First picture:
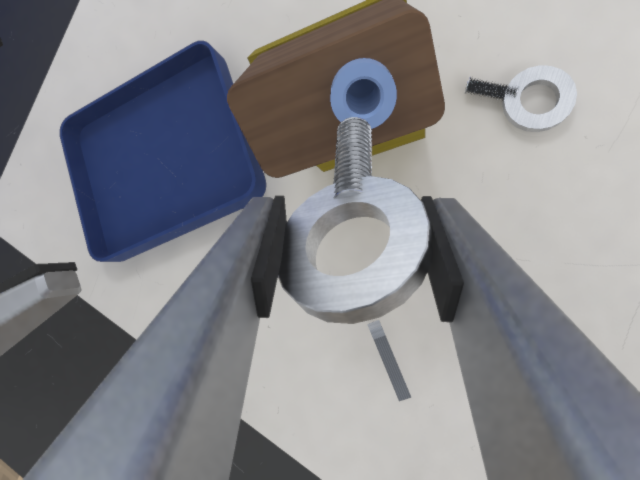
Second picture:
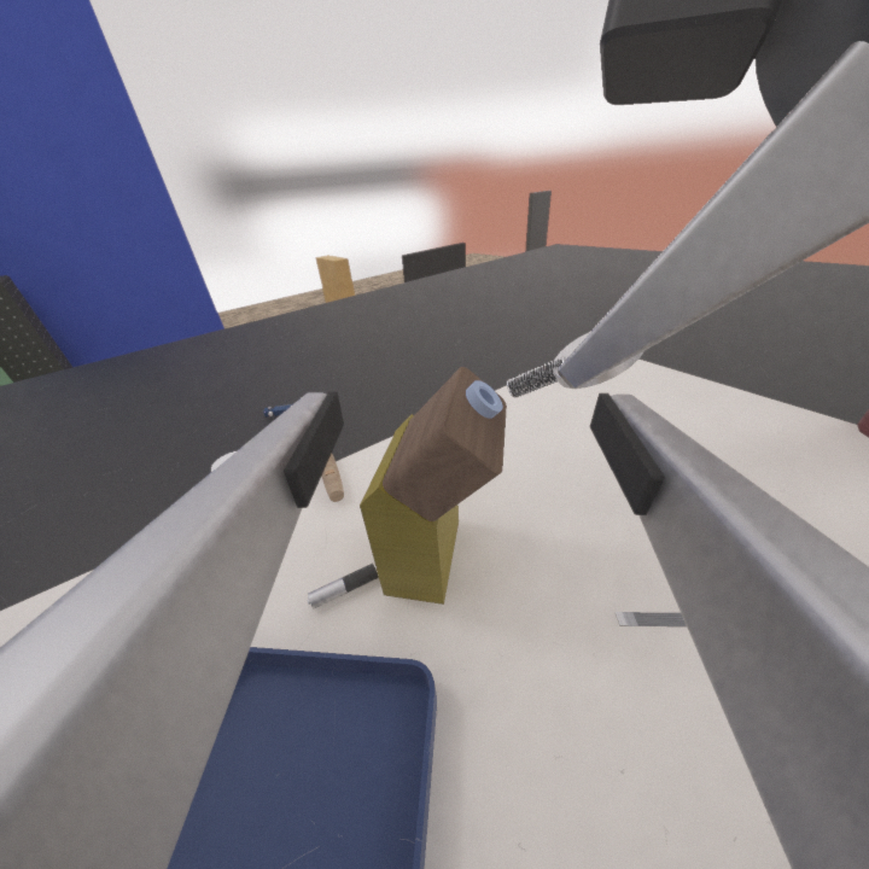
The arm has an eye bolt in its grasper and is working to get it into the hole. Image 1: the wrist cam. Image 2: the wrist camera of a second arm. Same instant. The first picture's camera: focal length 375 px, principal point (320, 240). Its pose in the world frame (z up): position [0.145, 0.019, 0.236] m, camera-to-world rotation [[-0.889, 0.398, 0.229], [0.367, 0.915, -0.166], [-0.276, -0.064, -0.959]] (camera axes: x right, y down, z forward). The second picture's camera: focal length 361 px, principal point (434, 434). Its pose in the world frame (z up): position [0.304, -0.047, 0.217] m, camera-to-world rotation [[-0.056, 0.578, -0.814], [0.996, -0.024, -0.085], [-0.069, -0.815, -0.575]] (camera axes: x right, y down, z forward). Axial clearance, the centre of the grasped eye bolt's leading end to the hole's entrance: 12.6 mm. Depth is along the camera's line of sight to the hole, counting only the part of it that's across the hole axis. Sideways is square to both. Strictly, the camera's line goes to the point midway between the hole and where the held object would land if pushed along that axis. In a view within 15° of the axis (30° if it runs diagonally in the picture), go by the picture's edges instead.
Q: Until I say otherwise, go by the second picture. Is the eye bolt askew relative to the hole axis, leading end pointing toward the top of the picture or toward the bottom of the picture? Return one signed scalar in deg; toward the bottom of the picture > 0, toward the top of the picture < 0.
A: -19
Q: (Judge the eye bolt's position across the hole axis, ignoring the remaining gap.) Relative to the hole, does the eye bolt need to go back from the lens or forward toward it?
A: Back from the lens, 3.1 mm.
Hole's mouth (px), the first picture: (363, 98)
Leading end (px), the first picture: (354, 130)
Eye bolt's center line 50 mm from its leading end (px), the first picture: (349, 285)
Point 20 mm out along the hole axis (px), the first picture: (367, 120)
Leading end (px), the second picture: (511, 389)
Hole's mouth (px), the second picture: (488, 395)
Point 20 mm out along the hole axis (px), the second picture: (516, 369)
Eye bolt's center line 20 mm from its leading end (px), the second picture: (551, 373)
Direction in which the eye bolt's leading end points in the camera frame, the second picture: [-0.77, 0.29, 0.58]
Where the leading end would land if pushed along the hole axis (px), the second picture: (493, 405)
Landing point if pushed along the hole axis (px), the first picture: (353, 115)
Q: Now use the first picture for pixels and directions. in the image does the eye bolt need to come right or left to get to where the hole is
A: right
